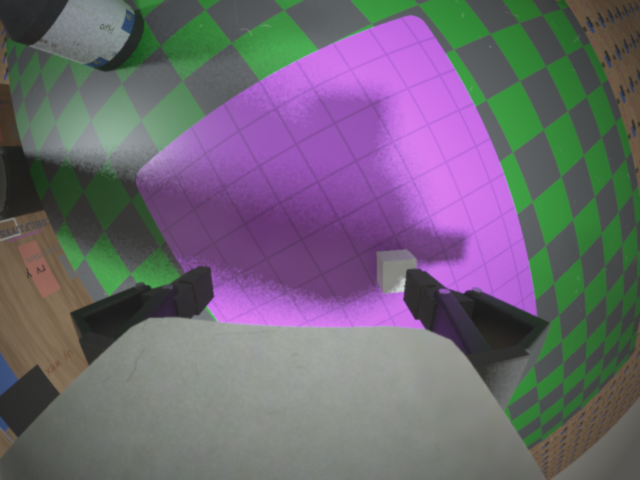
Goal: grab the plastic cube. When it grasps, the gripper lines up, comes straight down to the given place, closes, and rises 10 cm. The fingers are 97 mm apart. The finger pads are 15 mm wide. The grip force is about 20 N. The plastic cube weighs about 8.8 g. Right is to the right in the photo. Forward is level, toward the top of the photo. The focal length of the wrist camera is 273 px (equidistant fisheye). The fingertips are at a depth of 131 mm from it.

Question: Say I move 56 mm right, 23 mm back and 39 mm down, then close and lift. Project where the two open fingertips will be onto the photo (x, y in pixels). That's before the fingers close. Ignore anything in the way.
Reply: [323, 293] and [460, 290]

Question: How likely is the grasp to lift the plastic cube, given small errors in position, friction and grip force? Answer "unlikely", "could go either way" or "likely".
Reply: likely

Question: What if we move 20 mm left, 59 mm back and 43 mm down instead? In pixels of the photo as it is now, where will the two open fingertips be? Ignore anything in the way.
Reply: [220, 331] and [351, 337]

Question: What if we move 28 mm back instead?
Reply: [220, 328] and [398, 332]

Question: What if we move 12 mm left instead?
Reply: [192, 281] and [381, 285]

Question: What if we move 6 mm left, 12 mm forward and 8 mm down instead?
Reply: [204, 256] and [390, 258]

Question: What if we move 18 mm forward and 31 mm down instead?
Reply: [229, 234] and [392, 235]

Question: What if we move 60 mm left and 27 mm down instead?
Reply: [150, 262] and [290, 267]
